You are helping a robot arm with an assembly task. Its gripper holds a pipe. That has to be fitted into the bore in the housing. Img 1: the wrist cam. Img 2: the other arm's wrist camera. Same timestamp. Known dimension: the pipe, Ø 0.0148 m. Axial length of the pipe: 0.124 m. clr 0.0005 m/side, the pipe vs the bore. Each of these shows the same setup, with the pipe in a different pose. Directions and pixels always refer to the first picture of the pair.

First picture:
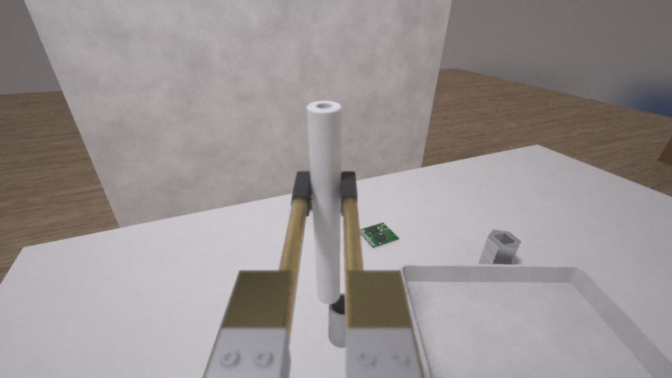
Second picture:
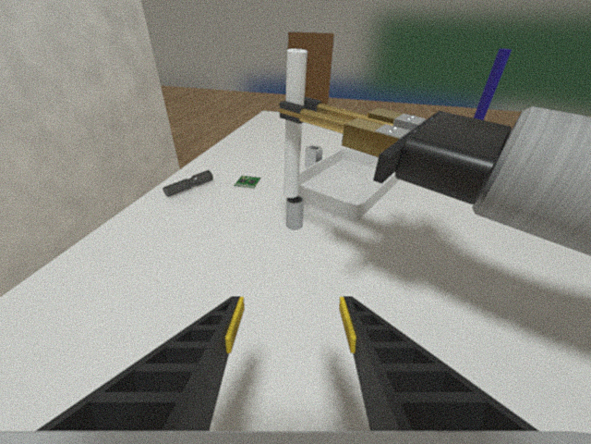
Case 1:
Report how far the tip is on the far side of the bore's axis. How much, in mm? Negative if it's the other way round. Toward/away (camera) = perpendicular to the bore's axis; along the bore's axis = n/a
-1.9

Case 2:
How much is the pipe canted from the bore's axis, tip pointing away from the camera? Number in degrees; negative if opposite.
3

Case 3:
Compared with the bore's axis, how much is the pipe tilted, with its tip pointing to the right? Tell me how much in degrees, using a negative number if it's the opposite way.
1
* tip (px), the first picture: [328, 294]
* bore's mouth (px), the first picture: [343, 304]
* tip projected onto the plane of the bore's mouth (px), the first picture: [328, 306]

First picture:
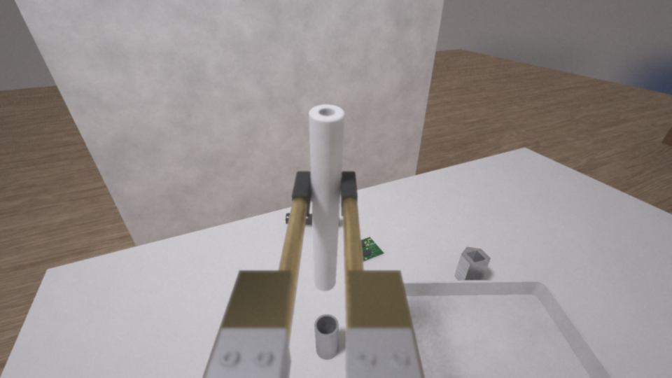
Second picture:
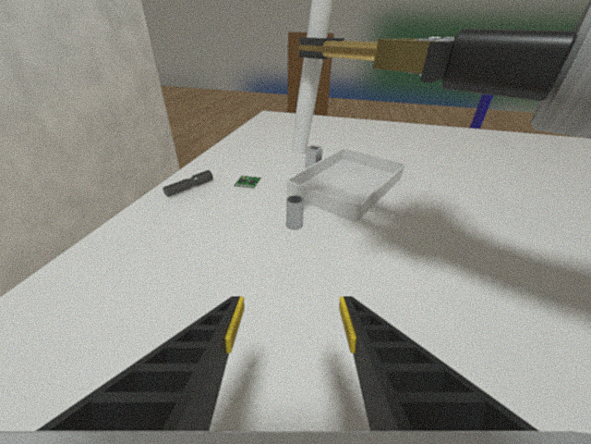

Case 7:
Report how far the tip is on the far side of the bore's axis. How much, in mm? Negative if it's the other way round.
-2.7

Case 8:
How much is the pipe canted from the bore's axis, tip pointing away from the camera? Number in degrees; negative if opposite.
7

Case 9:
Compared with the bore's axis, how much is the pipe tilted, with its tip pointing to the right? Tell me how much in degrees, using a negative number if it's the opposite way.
-1
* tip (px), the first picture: [325, 281]
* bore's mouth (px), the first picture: [326, 324]
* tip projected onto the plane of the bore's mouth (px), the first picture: [326, 328]

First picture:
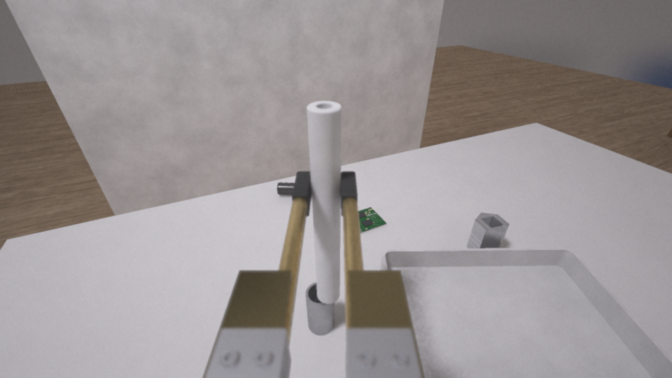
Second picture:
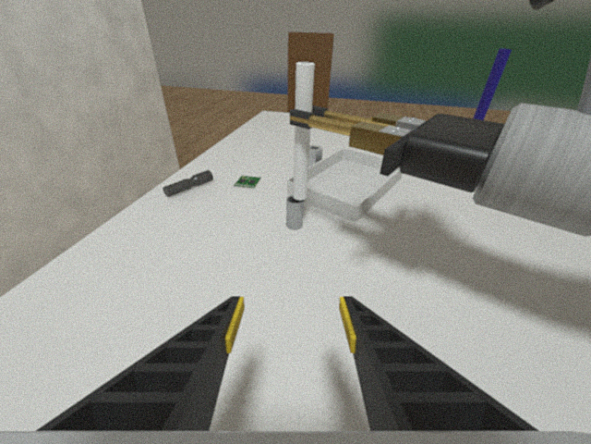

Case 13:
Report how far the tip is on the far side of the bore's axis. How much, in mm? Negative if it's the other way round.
-2.5

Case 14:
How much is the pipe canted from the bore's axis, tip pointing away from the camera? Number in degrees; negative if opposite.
0

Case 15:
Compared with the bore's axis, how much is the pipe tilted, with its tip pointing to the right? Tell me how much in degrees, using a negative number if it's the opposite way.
0
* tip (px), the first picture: [328, 293]
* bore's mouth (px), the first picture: [319, 293]
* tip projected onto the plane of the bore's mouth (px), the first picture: [328, 295]

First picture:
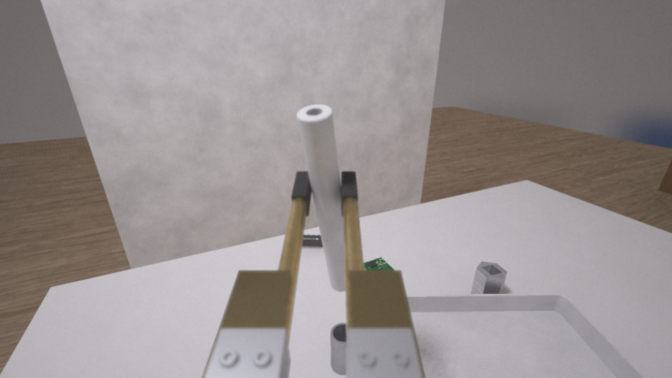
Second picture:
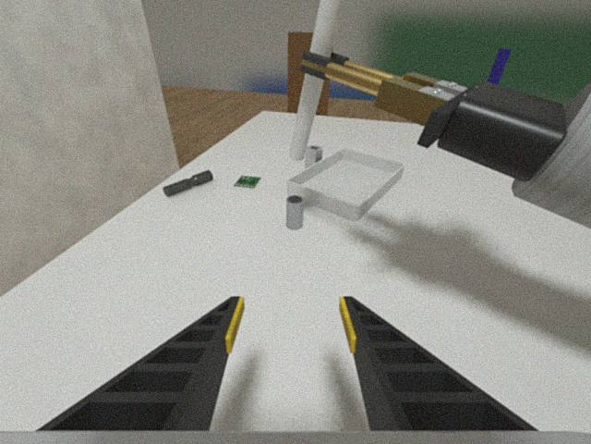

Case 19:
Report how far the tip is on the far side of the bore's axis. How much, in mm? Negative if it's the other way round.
-1.5

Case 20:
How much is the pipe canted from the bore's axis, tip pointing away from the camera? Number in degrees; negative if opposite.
17

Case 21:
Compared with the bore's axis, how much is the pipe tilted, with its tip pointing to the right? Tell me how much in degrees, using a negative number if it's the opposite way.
5
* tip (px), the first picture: [341, 281]
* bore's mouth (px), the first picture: [343, 332]
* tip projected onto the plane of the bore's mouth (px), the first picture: [340, 334]

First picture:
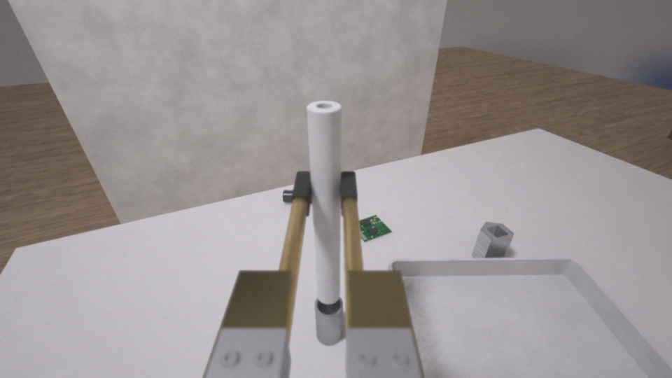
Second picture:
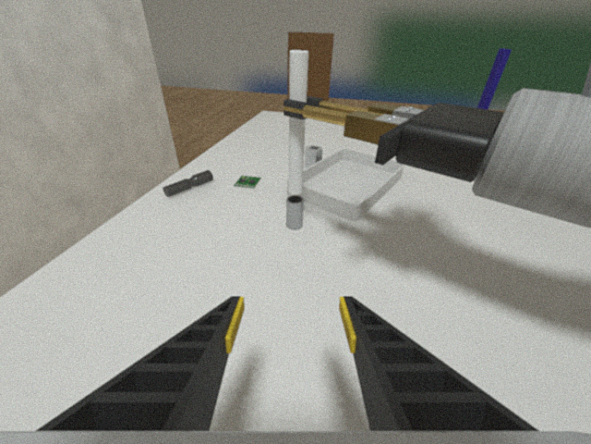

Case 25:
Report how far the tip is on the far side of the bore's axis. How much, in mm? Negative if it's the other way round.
0.0

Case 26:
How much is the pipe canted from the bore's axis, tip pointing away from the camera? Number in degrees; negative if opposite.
0

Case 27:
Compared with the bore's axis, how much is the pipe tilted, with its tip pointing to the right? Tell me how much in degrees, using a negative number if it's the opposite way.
0
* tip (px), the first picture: [328, 294]
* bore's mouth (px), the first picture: [328, 304]
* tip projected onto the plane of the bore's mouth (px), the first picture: [328, 304]
